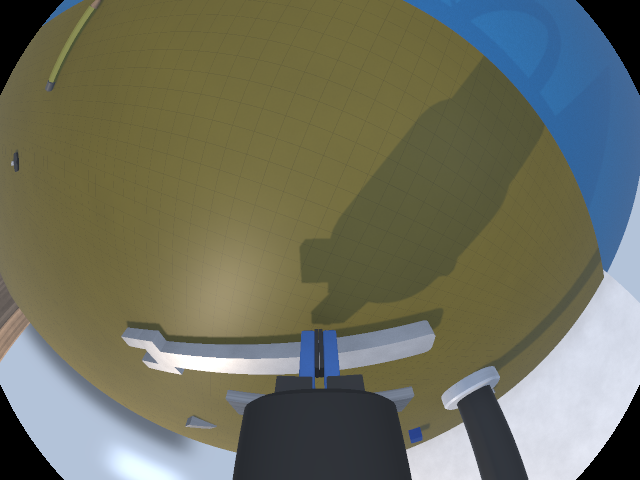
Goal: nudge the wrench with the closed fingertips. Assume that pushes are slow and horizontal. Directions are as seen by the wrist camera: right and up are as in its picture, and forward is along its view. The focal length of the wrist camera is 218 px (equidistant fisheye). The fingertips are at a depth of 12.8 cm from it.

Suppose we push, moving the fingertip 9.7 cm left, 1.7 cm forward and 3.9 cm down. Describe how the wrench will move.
It slides along with almost no turn.

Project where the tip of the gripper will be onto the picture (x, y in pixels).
[202, 357]

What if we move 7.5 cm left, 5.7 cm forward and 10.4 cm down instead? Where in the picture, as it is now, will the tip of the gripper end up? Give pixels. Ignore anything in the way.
[248, 392]

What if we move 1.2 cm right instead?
[338, 334]
